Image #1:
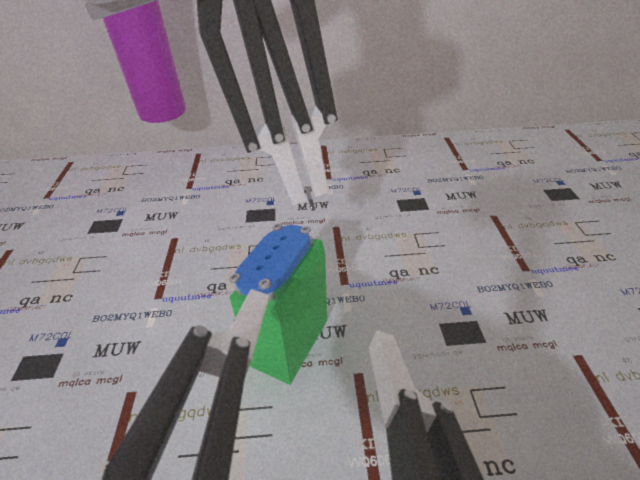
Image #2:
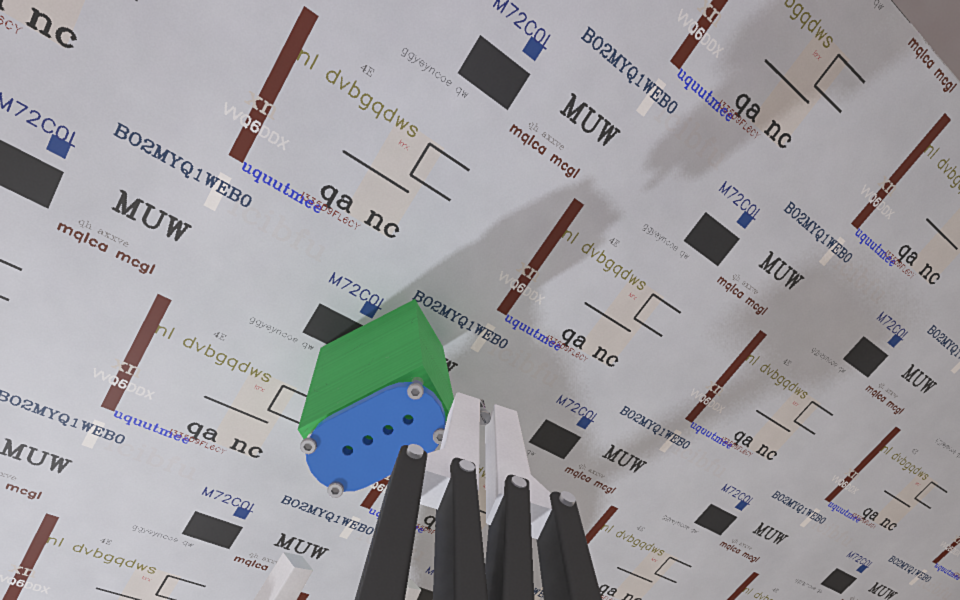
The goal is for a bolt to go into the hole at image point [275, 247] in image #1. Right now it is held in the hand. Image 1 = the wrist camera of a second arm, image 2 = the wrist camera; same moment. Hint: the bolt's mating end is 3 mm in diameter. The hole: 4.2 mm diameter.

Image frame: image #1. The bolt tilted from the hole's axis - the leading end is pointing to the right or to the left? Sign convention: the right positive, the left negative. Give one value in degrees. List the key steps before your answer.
Leading end at [313, 209]
10 mm back along its center line: [309, 197]
If it were straight, that would be at [309, 197]
The difference has a component of 0.0 px to the right
At about 1.55 px/mm, that's 0.0 / 1.55 = 0.0 mm
Its back end leans asin(0.0 / 10) = 0° that way
Final answer: 0
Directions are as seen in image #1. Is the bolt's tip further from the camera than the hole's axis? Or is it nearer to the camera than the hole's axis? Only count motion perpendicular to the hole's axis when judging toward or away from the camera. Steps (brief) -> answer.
Image #1: leading end at [313, 209], hole at [275, 247]
Image #2: leading end at [480, 402], hole at [387, 430]
Let g be the gap along the axis, d the offset away from image #1's camera, and s the offset to the right in image #1
s ≈ 30.1 mm
In image #1 it looks 13.8 mm out along the axis: 0.82 g + 0.56 d - 0.04 s = 13.8
In image #2 it looks -19.7 mm out along the axis: 0.4 g - 0.91 d + 0.07 s = -19.7
Solving: g = 1.5 mm, d = 24.6 mm
Final answer: Further
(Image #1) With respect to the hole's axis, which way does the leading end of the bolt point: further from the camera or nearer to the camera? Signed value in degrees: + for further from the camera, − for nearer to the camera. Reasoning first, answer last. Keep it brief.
Leading end at [313, 209]
10 mm back along its center line: [309, 197]
If it were straight, that would be at [309, 197]
The difference has a component of 0.0 px nearer to the camera
At about 0.77 px/mm, that's 0.0 / 0.77 = 0.0 mm
Its back end leans asin(0.0 / 10) = 0° that way
Final answer: 0
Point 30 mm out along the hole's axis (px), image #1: [259, 206]
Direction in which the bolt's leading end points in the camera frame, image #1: [0.24, 0.78, 0.58]
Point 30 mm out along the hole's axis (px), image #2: [377, 464]
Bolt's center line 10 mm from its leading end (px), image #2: [482, 411]
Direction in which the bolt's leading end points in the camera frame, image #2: [-0.05, -0.17, 0.98]
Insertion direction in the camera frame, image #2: [-0.05, -0.17, 0.98]
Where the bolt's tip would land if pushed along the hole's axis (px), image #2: [480, 401]
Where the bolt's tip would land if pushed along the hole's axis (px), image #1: [314, 211]
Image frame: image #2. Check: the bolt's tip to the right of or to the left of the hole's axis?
Right
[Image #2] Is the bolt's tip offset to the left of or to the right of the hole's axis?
Right
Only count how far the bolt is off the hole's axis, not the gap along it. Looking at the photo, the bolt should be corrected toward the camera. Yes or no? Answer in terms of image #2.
No
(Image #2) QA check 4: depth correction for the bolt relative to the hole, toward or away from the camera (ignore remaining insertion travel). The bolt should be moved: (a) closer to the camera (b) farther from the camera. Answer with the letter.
b
